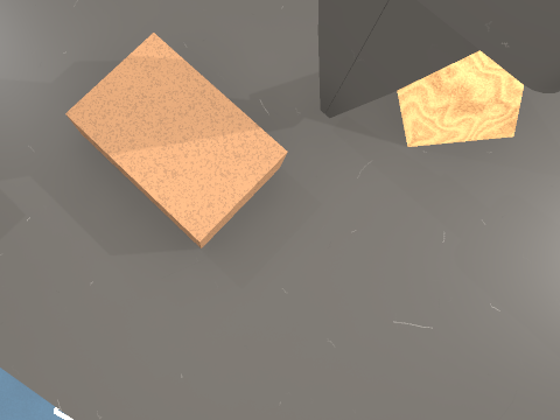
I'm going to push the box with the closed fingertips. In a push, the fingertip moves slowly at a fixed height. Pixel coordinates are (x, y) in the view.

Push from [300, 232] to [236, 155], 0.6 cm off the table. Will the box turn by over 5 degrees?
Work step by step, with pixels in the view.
In the view, it goes mostly up.
The center of mass is at [177, 142]. Projected to the push's height, it's at [178, 146].
The push's line passes right of the center of mass.
Pushing up, right of the center of mass, turns it counterclockwise.
Answer: Yes.
